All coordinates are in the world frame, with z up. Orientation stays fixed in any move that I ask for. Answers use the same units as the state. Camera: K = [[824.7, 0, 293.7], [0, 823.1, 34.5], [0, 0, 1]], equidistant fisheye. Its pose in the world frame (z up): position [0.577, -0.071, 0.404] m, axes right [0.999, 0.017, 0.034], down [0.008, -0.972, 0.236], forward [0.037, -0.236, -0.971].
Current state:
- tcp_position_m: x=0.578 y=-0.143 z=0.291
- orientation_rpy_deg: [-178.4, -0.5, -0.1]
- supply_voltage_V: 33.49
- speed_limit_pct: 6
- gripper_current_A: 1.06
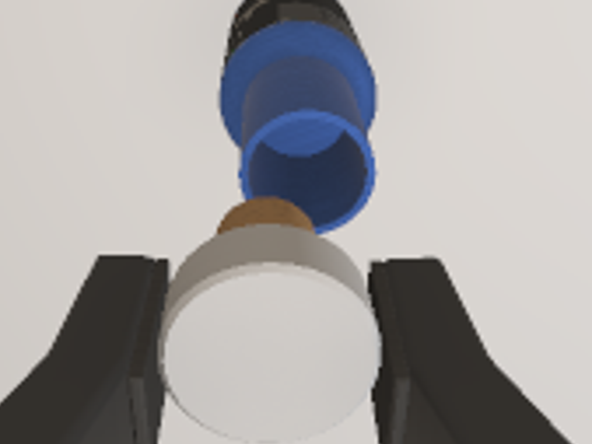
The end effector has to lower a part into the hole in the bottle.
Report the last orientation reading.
[-178.4, -0.5, -0.1]
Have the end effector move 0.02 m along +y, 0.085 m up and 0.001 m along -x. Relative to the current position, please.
x=-0.001 y=0.020 z=0.085
